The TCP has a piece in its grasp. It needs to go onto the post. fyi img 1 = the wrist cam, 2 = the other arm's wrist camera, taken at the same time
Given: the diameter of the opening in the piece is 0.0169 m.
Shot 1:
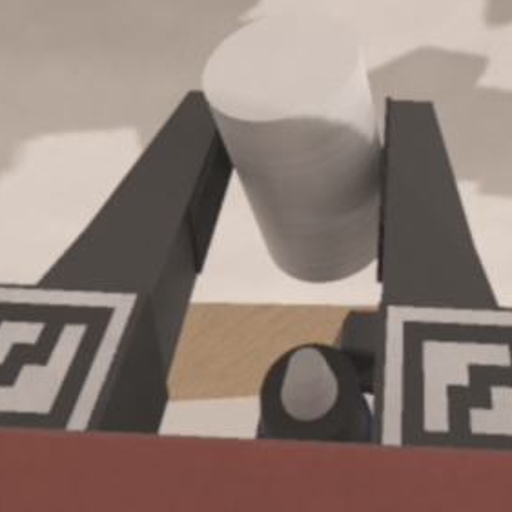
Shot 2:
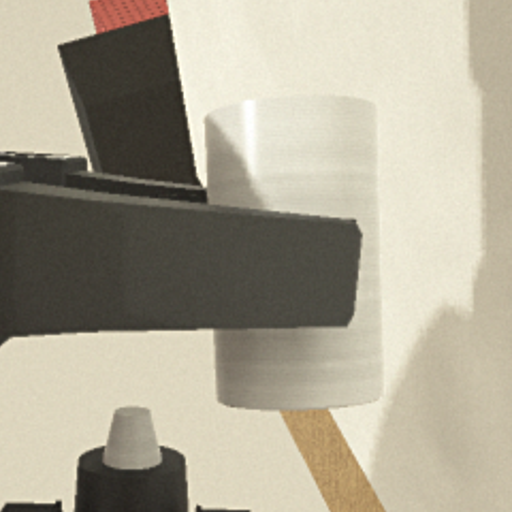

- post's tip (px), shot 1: (305, 364)
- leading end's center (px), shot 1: (330, 222)
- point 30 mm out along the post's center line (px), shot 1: (285, 212)
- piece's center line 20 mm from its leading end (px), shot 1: (304, 136)
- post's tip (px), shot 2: (132, 411)
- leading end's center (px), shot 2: (299, 398)
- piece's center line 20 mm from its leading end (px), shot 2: (294, 236)
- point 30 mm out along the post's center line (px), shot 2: (133, 169)
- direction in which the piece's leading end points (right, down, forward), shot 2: [0.04, 0.99, 0.09]
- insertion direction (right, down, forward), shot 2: [-0.03, 0.98, 0.21]
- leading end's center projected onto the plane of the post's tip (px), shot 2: (298, 419)
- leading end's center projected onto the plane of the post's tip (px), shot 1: (331, 234)
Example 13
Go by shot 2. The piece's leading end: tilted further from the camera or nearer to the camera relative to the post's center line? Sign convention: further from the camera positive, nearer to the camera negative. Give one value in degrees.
-7
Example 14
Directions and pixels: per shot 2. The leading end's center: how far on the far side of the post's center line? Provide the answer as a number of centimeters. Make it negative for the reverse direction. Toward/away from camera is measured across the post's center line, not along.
-0.16
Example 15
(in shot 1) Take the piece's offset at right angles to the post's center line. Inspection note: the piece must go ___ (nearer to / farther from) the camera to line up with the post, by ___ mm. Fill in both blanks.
Nearer to, 20.3 mm
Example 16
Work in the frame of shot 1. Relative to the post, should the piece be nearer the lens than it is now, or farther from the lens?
Nearer
